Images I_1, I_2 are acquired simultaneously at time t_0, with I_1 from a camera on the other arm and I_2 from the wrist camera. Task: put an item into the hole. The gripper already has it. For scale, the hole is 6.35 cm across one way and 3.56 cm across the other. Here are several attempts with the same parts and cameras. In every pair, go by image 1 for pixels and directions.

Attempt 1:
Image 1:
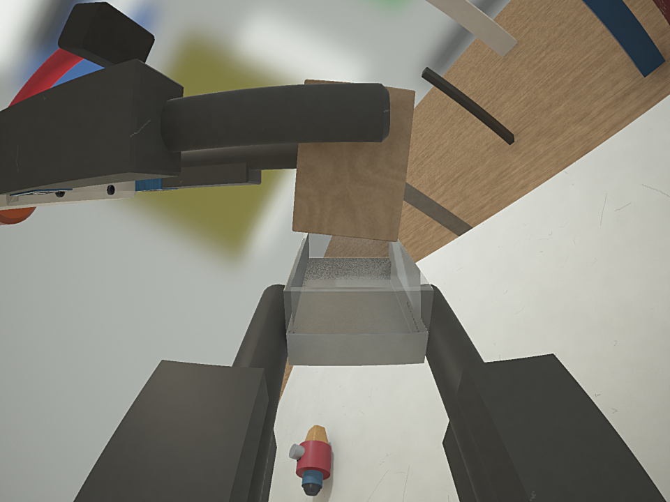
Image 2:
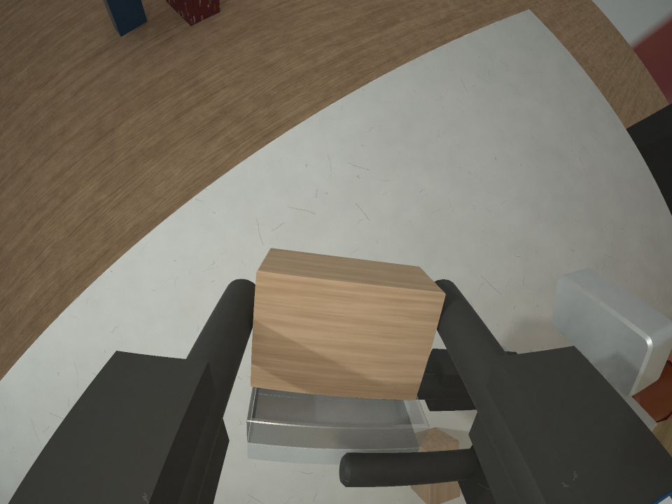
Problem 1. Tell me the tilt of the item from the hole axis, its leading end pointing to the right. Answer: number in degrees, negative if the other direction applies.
-5.4

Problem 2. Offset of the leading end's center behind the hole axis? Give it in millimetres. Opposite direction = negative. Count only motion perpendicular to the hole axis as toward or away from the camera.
3.6

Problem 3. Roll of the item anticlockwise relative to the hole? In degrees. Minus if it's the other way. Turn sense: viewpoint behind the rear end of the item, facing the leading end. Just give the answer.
-2.5
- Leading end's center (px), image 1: (346, 217)

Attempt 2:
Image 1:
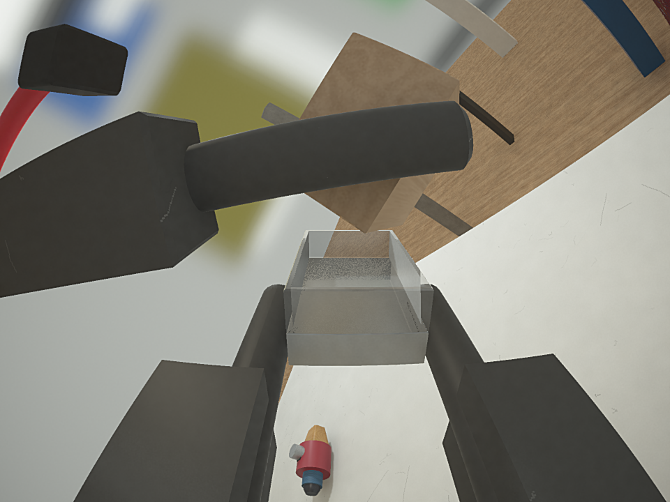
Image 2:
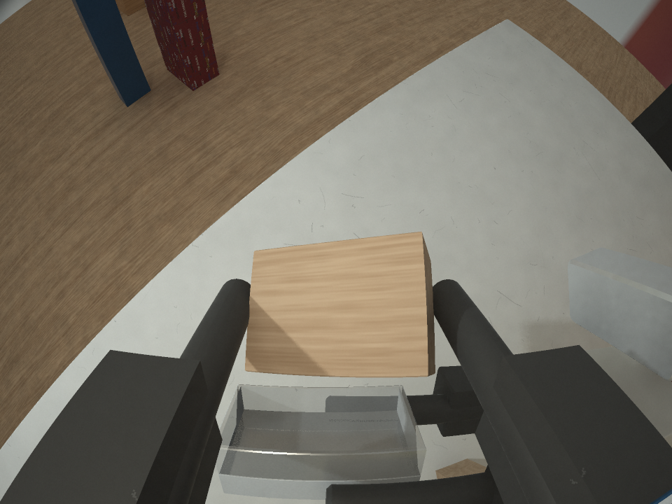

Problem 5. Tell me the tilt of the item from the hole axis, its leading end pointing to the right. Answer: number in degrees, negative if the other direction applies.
-30.2

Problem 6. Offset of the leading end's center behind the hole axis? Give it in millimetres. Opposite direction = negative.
-8.1

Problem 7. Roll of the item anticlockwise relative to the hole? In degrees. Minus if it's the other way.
-22.4
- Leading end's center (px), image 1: (350, 203)
